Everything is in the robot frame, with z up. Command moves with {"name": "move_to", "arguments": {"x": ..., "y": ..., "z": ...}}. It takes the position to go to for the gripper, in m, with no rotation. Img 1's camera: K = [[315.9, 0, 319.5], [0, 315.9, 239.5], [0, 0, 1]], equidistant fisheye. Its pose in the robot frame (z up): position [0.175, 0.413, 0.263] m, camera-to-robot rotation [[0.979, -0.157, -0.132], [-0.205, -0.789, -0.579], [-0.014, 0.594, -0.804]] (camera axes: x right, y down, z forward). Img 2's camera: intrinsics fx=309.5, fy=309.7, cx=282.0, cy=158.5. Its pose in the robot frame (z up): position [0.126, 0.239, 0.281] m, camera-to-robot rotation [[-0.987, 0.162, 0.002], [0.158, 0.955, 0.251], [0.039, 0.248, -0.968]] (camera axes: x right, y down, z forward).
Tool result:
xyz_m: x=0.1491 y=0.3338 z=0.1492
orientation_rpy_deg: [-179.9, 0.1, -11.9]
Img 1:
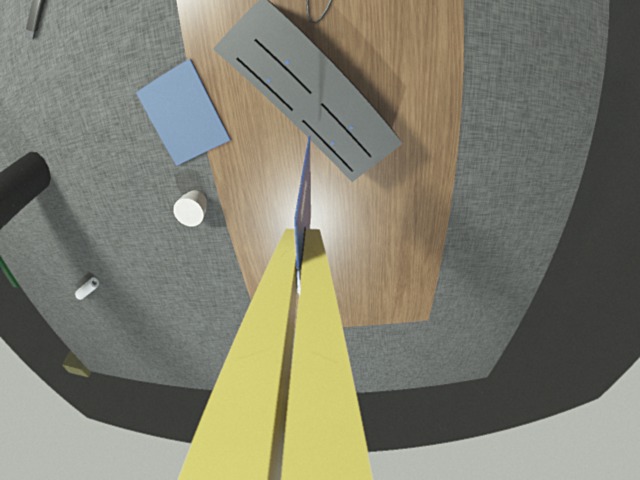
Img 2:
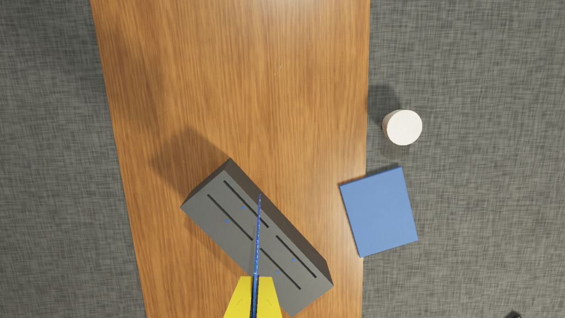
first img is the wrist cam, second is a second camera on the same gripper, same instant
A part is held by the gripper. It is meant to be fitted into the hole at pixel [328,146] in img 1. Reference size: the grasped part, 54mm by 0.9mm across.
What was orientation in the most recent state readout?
[-179.9, 0.1, -11.9]
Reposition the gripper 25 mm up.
{"name": "move_to", "arguments": {"x": 0.1491, "y": 0.3338, "z": 0.1742}}
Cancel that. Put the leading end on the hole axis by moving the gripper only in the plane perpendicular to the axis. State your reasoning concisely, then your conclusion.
Now at x=0.1491 y=0.3338 z=0.1492
Move by x=0.0118 y=-0.0004 z=0.0000
x: 0.1491 + 0.0118 = 0.1609
y: 0.3338 - 0.0004 = 0.3334
z: 0.1492 + 0.0000 = 0.1492
Final answer: {"name": "move_to", "arguments": {"x": 0.1609, "y": 0.3334, "z": 0.1492}}
